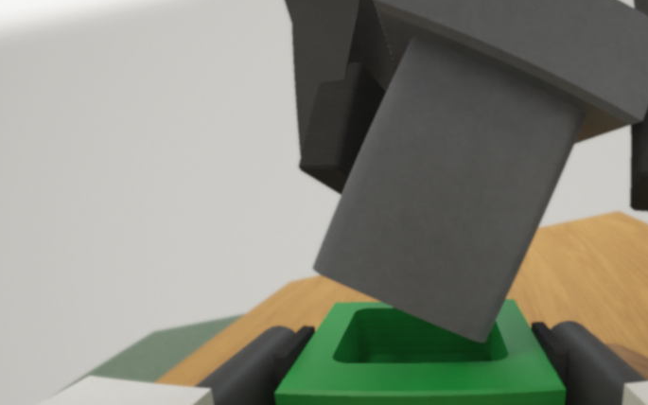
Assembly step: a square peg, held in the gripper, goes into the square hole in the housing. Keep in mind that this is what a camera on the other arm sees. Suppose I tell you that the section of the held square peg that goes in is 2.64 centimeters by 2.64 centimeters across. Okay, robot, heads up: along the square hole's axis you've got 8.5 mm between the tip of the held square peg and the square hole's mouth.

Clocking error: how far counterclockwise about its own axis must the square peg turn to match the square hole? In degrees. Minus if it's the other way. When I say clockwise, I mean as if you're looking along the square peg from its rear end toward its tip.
1
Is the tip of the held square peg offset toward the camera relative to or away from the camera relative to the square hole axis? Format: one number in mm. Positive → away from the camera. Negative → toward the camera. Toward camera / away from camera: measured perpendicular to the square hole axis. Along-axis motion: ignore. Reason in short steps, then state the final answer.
Tip at (404, 289), square hole at (421, 330)
Gap along the axis ≈ 8.5 mm
Pushed straight in, it lands at (406, 338)
Its miss has a component of 6.8 px toward the camera
Scale that way ≈ 2.1 px/mm
Offset = 6.8 / 2.1 = 3.2 mm
Answer: -3.2
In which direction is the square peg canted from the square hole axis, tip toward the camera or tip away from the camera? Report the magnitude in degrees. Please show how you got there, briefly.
If it were straight, the square peg would be seen about 75° from end-on
It's seen about 78° from end-on
Its rear end leans 78 - 75 = 3° away from the camera, so its tip points toward the camera
Answer: 3° toward
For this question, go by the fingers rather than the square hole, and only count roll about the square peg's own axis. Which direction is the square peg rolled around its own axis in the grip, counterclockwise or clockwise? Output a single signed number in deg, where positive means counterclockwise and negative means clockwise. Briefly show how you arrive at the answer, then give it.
Across its tip, its midline runs from (329, 256) to (478, 320)
Square in the fingers, that would run from (341, 254) to (475, 326)
So it's rolled about 22° counterclockwise
Answer: 22
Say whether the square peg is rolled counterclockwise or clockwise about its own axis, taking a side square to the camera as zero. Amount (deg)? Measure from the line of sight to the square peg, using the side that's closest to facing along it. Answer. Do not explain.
1° counterclockwise
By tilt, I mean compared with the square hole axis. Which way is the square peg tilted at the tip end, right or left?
Left
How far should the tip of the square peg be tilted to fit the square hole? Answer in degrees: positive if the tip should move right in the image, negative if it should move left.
+25°
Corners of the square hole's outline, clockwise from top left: (356, 308), (490, 305), (511, 360), (329, 363)
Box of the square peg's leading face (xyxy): [307, 247, 487, 346]
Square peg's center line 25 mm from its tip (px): (467, 145)
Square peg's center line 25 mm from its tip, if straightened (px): (400, 131)
